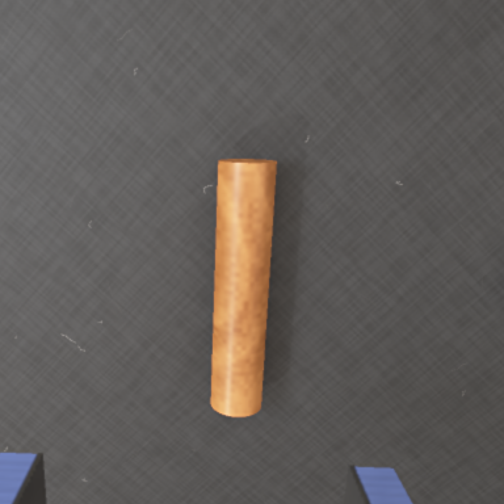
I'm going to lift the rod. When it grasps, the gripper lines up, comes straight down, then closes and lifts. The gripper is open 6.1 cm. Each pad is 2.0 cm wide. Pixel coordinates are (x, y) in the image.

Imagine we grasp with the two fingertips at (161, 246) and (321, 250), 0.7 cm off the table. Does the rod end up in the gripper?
Yes.
